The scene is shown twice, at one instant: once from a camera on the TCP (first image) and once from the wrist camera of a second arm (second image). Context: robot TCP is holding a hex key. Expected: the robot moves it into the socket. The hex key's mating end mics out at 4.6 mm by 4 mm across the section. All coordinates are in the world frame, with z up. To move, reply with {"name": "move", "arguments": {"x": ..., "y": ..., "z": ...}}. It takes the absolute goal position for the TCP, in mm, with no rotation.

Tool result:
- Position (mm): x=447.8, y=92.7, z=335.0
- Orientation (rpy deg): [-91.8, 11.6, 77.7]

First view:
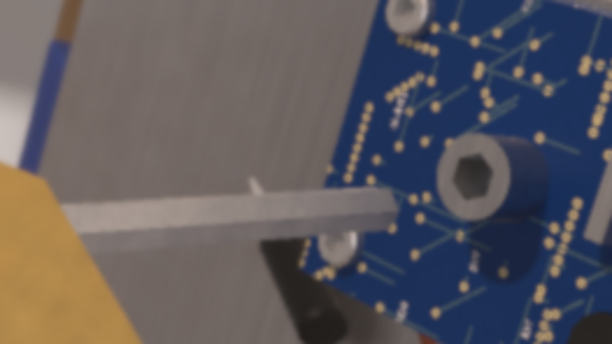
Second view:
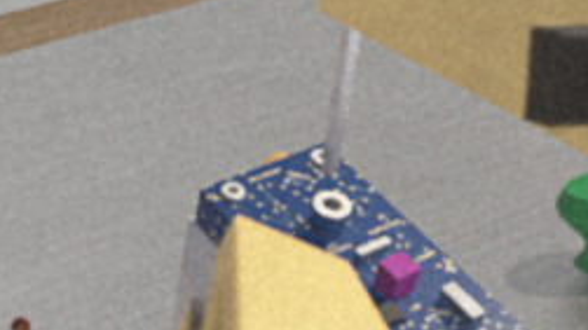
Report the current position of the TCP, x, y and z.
x=447.8, y=92.7, z=335.0
